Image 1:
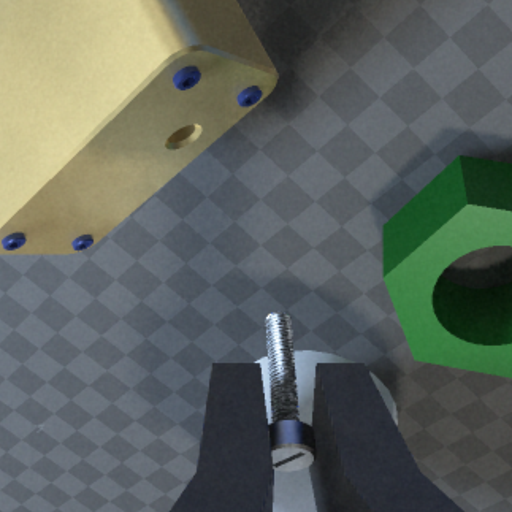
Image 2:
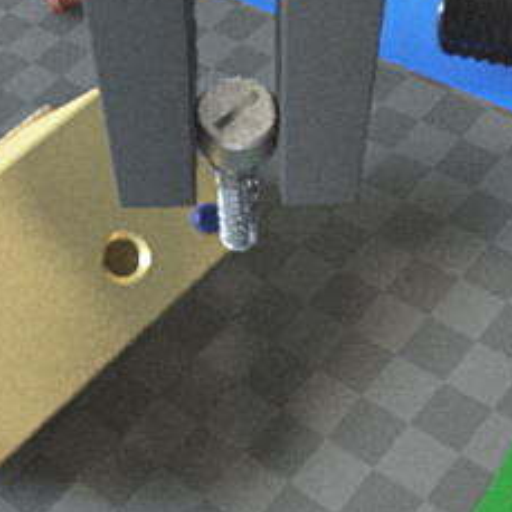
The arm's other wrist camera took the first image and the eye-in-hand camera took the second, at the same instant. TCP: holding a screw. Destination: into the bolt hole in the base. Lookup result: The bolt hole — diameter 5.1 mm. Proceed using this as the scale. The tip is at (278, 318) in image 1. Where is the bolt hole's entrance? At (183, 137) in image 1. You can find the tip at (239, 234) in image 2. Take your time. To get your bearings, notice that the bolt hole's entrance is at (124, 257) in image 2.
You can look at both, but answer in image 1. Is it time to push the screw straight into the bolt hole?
No. Tilt the screw's back end 18° right and 28° away from the camera, pivoting on its tip. Then slide it straight in.
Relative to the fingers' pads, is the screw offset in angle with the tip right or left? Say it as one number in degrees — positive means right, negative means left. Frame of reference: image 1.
0
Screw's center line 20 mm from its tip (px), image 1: (286, 433)
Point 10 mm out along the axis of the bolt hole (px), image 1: (210, 188)
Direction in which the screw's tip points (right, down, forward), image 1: [0.00, -0.78, 0.63]
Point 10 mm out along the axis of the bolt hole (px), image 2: (153, 251)
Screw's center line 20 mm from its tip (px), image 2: (237, 133)
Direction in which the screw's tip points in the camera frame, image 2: [-0.01, 0.55, 0.83]
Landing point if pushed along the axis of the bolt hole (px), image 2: (124, 257)
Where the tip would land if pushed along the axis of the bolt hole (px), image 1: (183, 137)
